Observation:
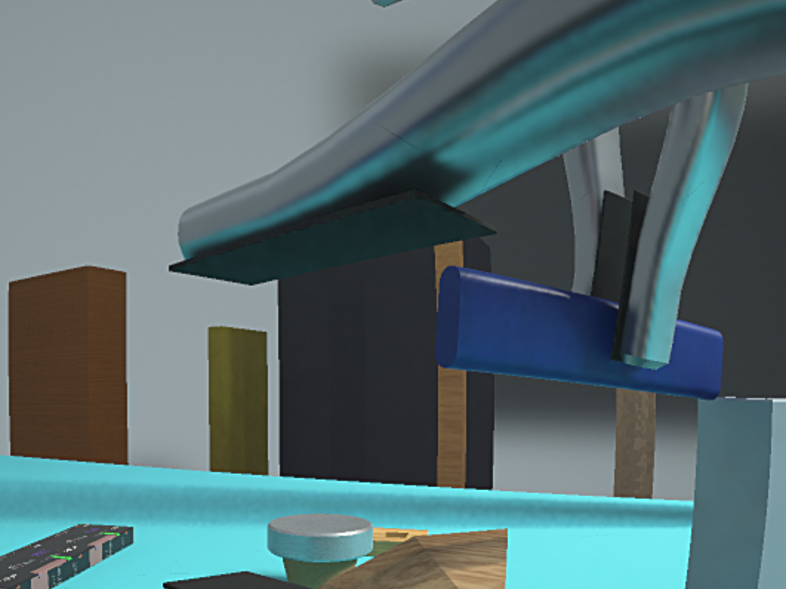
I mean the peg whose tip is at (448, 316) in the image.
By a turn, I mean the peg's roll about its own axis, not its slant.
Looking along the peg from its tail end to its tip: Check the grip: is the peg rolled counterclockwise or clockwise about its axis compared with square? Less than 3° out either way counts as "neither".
clockwise
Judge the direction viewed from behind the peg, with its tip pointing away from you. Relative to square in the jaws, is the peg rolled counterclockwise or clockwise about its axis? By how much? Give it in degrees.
clockwise, 9°
